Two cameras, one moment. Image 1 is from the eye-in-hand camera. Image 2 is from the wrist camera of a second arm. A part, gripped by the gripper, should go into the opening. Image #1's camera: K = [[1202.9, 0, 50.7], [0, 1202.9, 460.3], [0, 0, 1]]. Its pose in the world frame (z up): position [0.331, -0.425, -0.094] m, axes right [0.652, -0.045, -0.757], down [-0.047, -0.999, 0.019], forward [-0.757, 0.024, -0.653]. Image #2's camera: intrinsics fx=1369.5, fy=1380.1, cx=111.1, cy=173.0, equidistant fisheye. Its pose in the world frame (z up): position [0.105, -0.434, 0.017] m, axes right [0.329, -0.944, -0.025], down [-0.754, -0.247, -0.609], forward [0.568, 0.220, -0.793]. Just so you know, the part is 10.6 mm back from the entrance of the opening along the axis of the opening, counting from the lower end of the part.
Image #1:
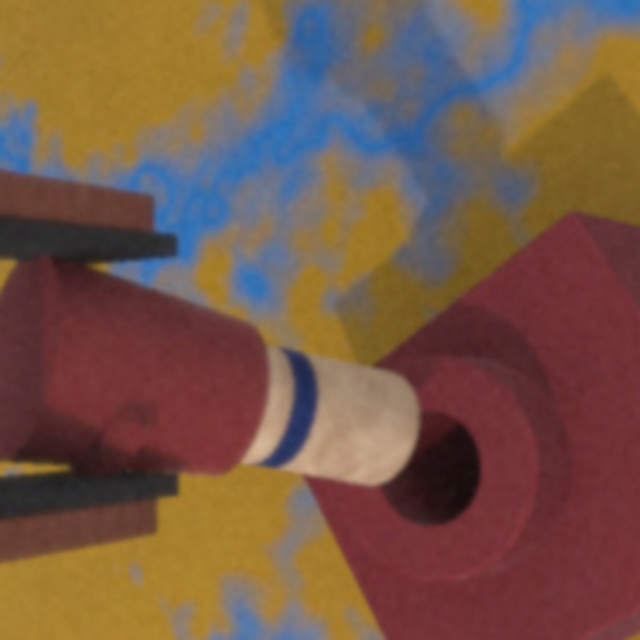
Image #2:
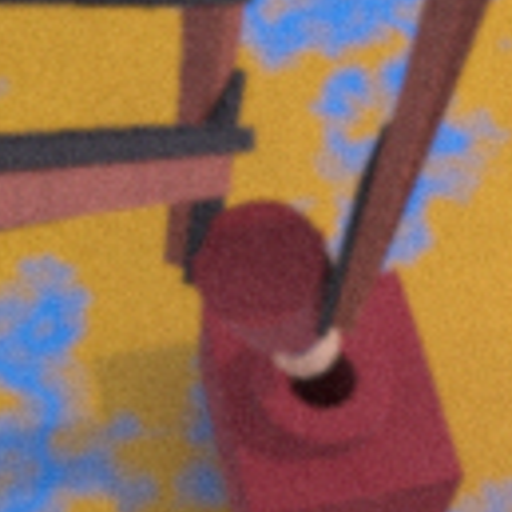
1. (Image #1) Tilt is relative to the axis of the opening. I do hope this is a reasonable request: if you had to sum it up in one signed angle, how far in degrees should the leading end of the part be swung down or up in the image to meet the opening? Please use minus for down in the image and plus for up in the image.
+10°

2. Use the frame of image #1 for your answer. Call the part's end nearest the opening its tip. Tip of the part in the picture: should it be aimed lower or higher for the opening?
higher
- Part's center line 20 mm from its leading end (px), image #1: [241, 401]
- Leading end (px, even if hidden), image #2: [305, 342]

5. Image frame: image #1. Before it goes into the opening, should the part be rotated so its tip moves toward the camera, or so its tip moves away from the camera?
It should be rotated so its tip moves away from the camera.

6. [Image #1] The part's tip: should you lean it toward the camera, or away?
away
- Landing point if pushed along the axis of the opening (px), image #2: [300, 368]
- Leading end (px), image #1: [381, 429]
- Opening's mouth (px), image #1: [427, 468]
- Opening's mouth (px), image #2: [322, 377]
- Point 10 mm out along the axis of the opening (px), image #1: [382, 470]
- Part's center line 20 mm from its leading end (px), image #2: [287, 312]

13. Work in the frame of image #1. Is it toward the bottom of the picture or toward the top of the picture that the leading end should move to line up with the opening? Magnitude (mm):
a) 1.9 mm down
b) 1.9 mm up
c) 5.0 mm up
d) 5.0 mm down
d
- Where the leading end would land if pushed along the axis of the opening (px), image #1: [429, 429]
